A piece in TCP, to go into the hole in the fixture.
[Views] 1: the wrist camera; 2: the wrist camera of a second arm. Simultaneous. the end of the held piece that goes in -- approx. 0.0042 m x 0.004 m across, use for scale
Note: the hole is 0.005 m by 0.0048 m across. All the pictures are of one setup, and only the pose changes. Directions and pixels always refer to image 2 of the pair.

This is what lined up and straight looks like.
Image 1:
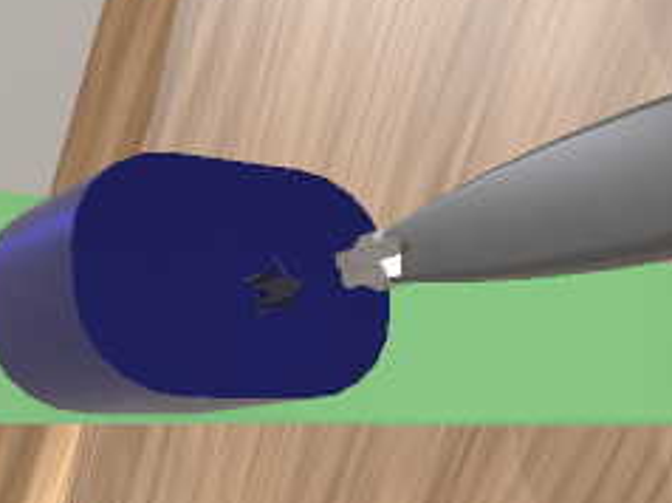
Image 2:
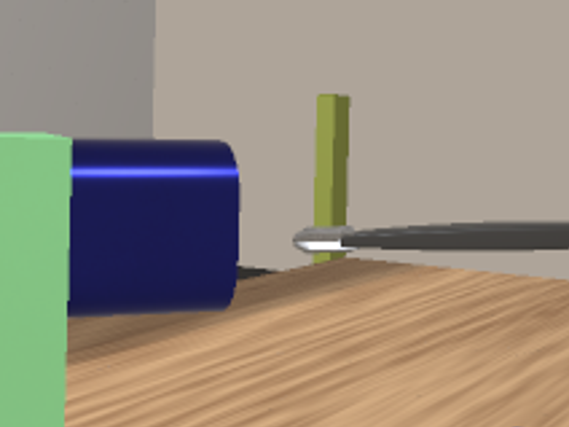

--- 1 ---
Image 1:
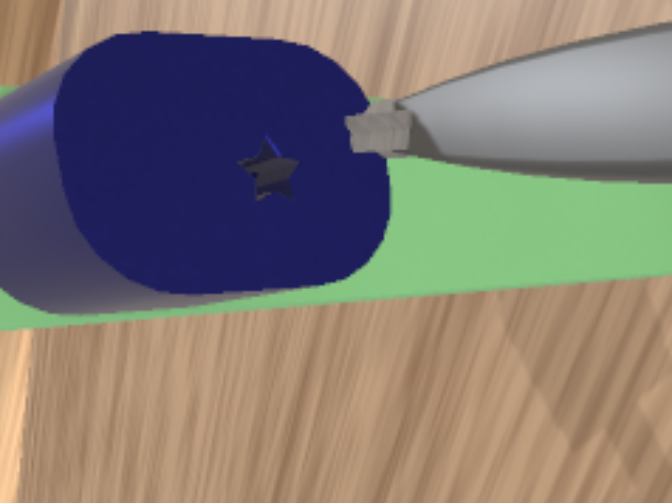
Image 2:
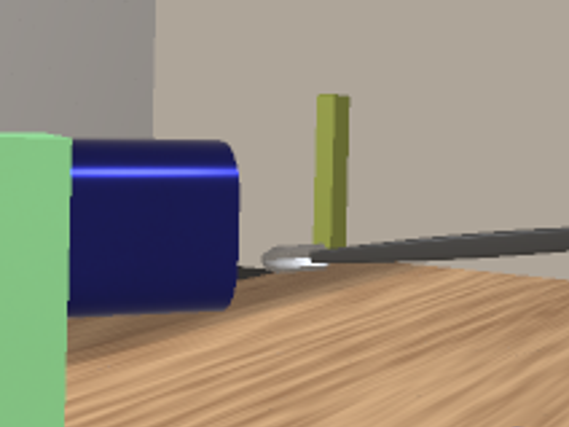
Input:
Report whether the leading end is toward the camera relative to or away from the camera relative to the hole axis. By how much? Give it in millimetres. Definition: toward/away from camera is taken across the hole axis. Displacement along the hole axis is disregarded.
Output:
Away, 2.2 mm
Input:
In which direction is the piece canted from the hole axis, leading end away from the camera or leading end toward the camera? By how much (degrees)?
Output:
Away, 7.0°
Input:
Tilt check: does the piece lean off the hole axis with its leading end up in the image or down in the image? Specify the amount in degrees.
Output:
Down, 2.2°
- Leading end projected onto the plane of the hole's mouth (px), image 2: (213, 262)
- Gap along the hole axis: 8.2 mm

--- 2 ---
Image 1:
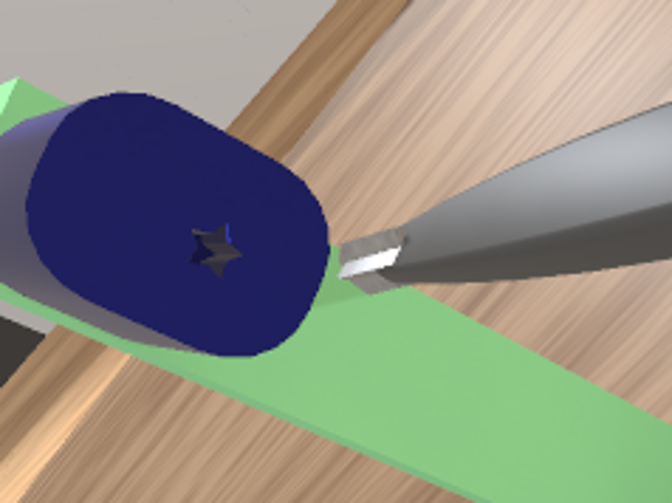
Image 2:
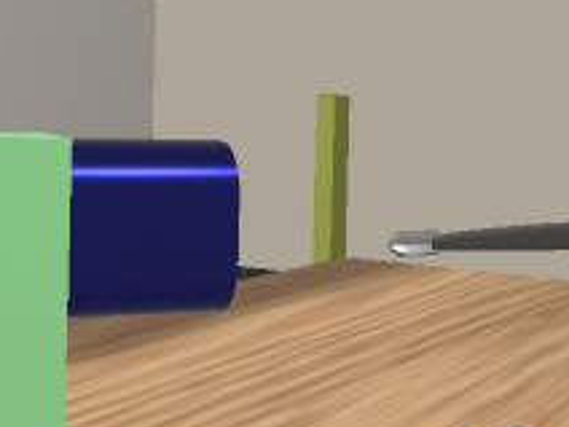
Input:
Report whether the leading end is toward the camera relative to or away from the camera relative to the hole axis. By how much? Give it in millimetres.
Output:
Toward, 1.2 mm
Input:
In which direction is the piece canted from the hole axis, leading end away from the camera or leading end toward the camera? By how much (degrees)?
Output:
Toward, 8.4°
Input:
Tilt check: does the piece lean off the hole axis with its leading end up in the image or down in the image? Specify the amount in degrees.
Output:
Down, 1.3°
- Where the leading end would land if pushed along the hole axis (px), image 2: (220, 249)
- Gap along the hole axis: 29.0 mm

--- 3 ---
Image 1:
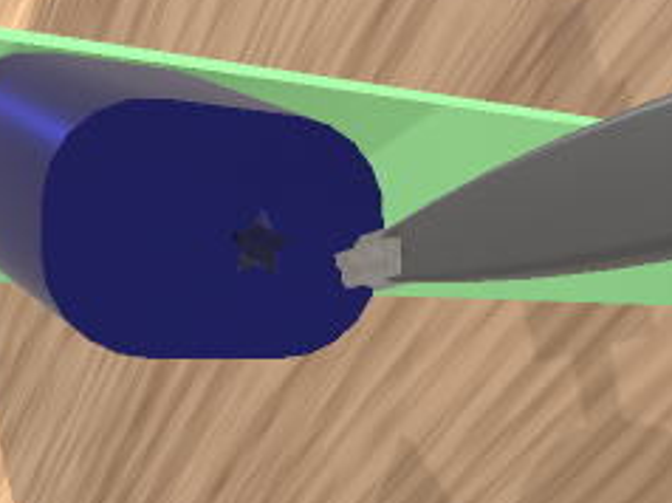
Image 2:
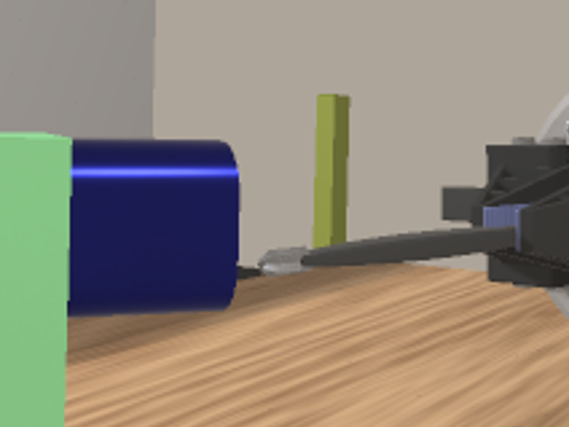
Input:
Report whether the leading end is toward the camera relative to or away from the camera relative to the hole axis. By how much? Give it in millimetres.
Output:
Away, 0.6 mm
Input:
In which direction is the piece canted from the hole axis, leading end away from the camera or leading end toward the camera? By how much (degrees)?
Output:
Toward, 20.4°
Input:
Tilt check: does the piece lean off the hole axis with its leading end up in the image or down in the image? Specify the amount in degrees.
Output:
Down, 3.5°
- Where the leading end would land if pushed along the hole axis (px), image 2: (216, 266)
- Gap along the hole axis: 7.2 mm

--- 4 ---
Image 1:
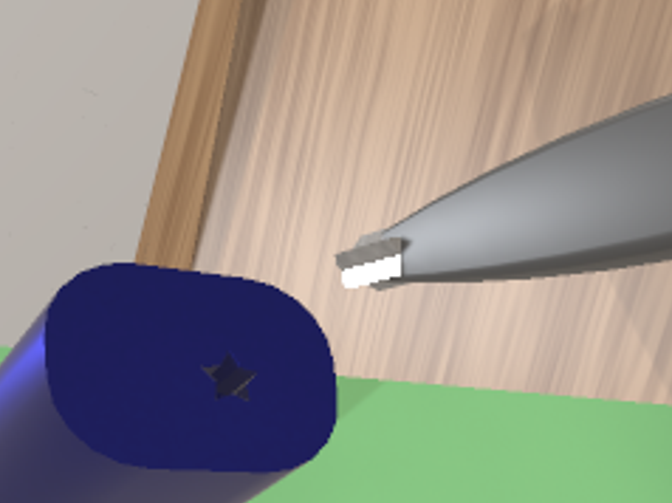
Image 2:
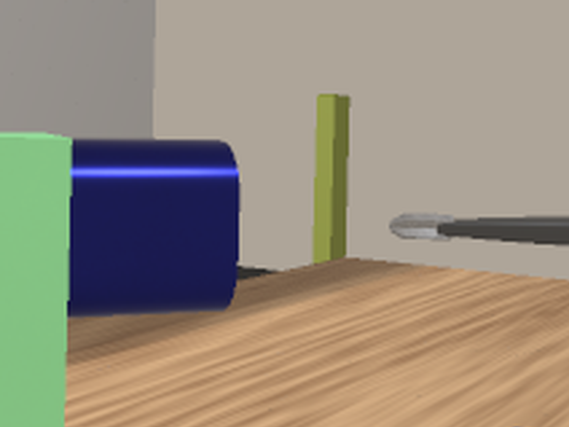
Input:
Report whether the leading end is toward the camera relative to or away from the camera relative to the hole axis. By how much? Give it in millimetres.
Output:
Toward, 1.5 mm
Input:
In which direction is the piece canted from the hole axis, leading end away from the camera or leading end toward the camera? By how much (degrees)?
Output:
Away, 14.2°
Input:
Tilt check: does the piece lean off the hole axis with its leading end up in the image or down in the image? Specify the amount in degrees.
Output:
Up, 2.6°
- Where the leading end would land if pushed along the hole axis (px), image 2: (220, 229)
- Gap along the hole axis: 28.9 mm
